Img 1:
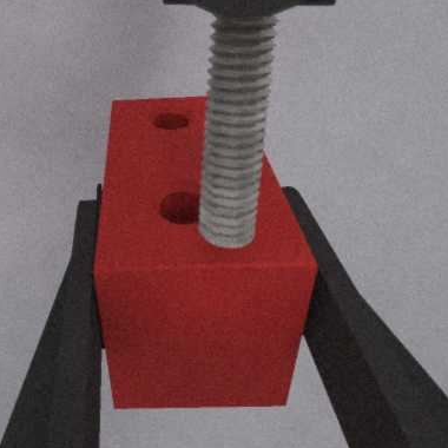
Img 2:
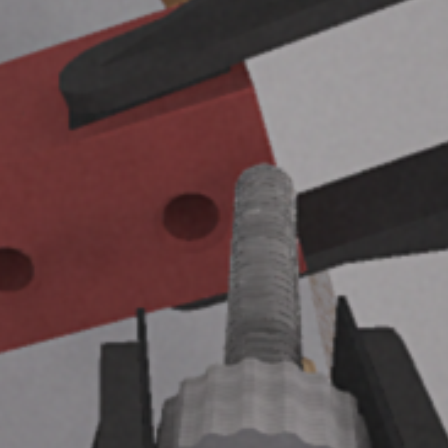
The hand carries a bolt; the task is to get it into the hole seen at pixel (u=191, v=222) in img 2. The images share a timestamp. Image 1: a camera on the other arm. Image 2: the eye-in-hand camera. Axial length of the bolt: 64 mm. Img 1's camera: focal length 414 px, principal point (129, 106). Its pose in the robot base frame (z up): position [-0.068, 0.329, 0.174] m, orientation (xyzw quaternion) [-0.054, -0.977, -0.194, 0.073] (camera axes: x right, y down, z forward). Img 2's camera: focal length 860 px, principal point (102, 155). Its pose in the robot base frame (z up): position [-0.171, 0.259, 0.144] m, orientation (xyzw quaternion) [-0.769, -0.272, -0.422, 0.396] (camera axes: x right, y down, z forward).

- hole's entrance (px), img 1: (183, 201)
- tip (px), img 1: (225, 231)
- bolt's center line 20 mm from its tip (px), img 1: (234, 127)
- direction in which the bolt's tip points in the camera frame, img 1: [0.00, 0.94, 0.33]
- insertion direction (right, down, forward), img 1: [0.06, 0.88, 0.48]
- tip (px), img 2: (264, 188)
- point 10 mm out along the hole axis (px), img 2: (197, 256)
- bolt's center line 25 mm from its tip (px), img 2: (263, 280)
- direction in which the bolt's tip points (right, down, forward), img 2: [0.17, -0.49, 0.85]
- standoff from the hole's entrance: 5.2 mm
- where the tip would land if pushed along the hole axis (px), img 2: (259, 172)
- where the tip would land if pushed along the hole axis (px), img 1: (224, 252)
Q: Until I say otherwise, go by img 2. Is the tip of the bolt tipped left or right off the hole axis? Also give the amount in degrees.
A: 9° right
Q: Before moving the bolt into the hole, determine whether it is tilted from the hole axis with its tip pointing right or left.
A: right
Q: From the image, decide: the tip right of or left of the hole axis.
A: right
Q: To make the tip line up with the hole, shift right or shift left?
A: left
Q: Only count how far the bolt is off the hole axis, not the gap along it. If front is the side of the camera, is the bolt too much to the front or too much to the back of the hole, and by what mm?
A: Too much to the front, 7.2 mm.
